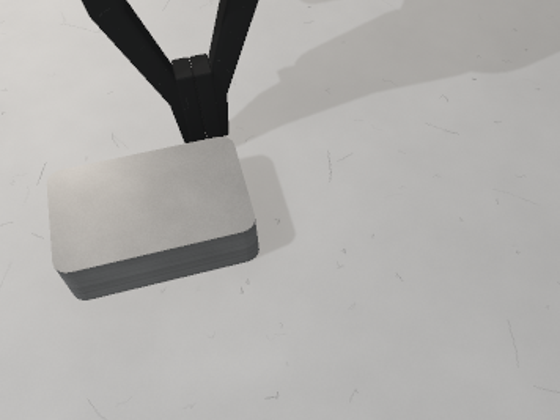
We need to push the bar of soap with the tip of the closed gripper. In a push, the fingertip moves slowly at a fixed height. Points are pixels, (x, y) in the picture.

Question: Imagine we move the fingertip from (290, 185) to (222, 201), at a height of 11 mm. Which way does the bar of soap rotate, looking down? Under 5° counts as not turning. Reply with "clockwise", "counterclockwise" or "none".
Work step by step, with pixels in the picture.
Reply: In the picture, it goes mostly left.
The center of mass is at (155, 215).
The push's line passes through the center of mass.
Pushing left, through the center of mass, slides it with almost no turn.
Answer: none
